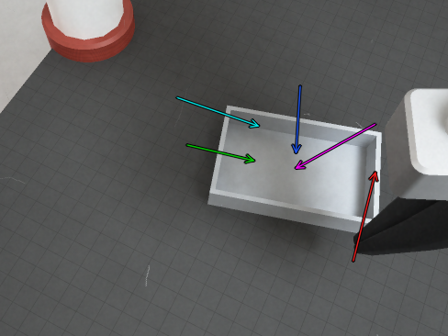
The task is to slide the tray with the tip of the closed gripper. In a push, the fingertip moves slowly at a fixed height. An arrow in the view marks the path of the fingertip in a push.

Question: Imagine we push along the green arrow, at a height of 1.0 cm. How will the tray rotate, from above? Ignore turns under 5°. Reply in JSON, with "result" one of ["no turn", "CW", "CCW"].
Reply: {"result": "no turn"}
